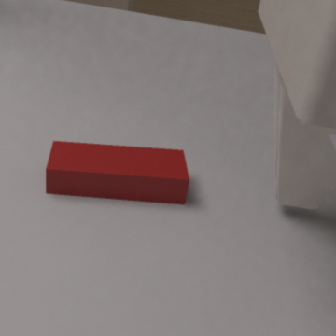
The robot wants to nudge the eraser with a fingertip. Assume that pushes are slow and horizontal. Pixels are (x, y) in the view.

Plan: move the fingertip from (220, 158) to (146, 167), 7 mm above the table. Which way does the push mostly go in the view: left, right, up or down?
left

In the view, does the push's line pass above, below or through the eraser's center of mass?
Through it

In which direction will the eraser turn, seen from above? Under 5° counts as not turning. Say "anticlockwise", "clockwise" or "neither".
neither
